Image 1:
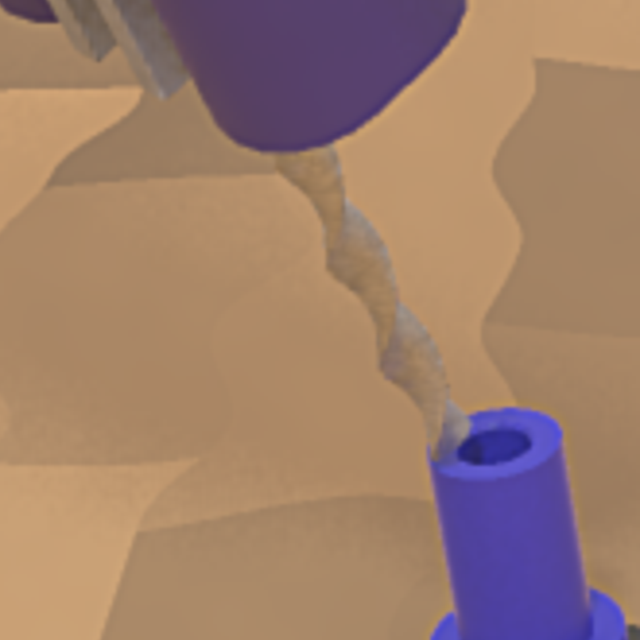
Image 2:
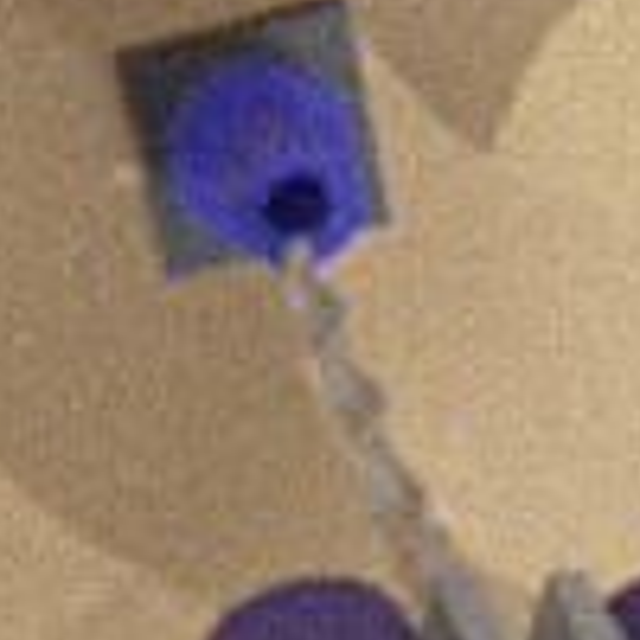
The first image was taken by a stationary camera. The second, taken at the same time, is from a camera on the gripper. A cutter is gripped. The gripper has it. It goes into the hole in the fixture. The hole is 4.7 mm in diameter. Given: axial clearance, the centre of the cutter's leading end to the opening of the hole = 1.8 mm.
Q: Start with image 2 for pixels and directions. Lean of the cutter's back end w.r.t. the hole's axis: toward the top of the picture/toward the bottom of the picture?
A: down
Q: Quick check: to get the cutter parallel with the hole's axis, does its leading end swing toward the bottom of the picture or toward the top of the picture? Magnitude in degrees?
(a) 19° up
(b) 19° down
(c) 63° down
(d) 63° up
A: b
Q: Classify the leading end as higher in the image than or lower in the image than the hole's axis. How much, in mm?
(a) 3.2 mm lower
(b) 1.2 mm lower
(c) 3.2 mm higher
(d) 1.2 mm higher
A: a
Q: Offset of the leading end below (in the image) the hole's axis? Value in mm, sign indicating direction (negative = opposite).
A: 3.2
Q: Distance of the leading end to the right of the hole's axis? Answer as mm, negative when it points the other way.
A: -0.2
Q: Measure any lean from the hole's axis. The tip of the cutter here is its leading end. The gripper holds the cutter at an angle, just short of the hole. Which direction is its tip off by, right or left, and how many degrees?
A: Left, 7 degrees
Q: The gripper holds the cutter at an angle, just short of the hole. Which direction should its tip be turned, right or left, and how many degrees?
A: Right, 7 degrees
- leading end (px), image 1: [449, 439]
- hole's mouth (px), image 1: [493, 443]
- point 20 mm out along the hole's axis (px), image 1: [445, 165]
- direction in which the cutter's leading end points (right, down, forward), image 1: [0.36, 0.65, 0.67]
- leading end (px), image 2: [296, 260]
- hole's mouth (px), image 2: [298, 207]
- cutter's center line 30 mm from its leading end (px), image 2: [420, 547]
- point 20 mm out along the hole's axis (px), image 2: [354, 289]
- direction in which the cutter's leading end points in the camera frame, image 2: [-0.06, -0.64, 0.76]
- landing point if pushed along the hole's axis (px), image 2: [292, 253]
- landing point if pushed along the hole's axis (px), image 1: [454, 464]
